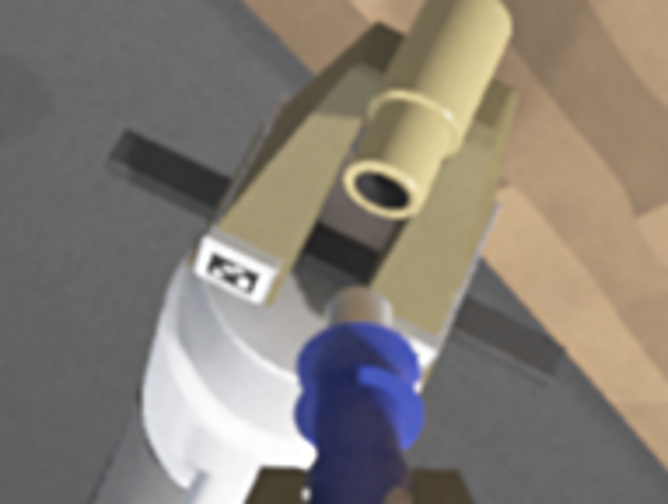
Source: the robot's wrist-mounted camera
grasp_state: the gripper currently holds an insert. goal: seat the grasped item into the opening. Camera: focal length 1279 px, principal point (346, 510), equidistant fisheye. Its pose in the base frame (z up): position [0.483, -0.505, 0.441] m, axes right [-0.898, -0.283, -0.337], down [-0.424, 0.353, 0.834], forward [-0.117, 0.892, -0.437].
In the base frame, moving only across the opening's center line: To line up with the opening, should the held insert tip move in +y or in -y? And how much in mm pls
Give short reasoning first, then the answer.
Move right ≈ -4.9 mm, along [-1.00, -0.04, 0.02]
Move away from the camera ≈ 4.1 mm, along [-0.05, 0.99, -0.10]
y: -4.9 × -0.04 + 4.1 × 0.99 = 4.3 mm
So: +y, 4.3 mm
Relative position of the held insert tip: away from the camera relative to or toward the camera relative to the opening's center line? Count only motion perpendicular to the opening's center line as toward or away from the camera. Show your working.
Tip at (358, 310), opening at (381, 191)
Gap along the axis ≈ 24.8 mm
Pushed straight in, it lands at (414, 191)
Its miss has a component of 13.9 px toward the camera
Scale that way ≈ 3.4 px/mm
Offset = 13.9 / 3.4 = 4.1 mm
So: Toward
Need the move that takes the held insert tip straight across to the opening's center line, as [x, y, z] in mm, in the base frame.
[4.7, 4.3, -0.5]
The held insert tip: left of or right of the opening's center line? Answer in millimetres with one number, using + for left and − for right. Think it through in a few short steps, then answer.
Tip at (358, 310), opening at (381, 191)
Gap along the axis ≈ 24.8 mm
Pushed straight in, it lands at (414, 191)
Its miss has a component of 29.4 px right
Scale that way ≈ 6.06 px/mm
Offset = 29.4 / 6.06 = 4.9 mm
So: -4.9
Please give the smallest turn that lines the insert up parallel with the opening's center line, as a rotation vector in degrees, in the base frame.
[-26, 14, -1]
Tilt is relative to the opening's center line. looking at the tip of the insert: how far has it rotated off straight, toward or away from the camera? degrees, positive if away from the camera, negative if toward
+26°
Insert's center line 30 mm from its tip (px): (357, 446)
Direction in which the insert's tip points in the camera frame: [0.01, -0.74, 0.68]
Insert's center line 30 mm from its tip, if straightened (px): (281, 475)
